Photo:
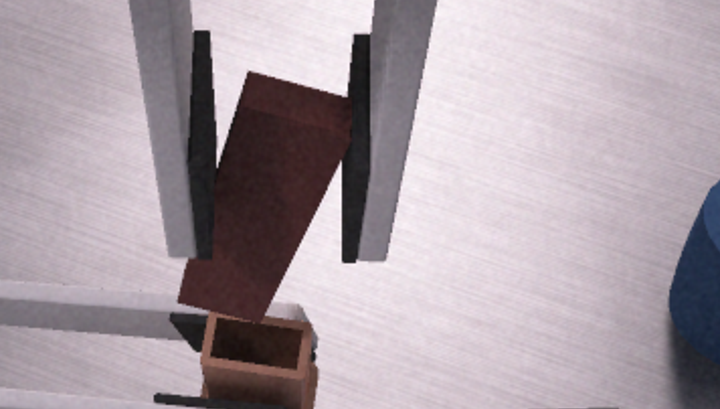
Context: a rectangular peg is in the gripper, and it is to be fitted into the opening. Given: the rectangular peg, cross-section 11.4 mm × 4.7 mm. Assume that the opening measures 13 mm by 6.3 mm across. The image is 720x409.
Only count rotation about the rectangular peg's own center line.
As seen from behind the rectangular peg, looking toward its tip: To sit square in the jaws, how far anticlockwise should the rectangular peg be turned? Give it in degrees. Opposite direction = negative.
10
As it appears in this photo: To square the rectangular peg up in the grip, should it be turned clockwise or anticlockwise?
Anticlockwise
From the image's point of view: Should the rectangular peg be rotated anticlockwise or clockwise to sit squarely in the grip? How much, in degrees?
Anticlockwise, 10°
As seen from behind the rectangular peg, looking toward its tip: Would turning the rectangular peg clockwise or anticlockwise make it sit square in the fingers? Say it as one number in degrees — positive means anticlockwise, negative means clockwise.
10
